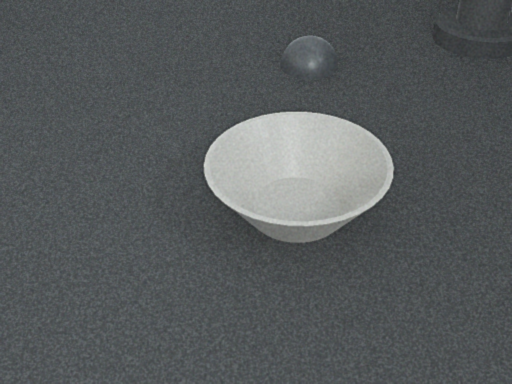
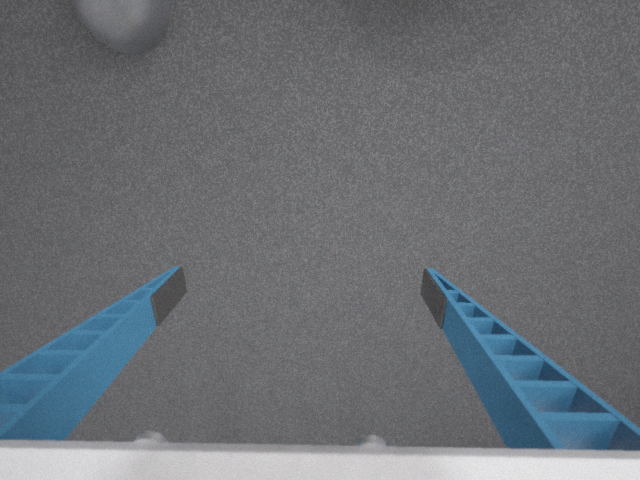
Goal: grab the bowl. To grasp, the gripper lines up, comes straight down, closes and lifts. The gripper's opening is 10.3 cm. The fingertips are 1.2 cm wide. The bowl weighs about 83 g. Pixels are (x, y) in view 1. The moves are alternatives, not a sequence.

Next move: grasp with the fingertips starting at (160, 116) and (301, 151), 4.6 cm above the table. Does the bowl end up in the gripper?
No

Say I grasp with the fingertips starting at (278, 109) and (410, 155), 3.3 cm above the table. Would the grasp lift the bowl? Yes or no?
No

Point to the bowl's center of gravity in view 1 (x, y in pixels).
(296, 188)
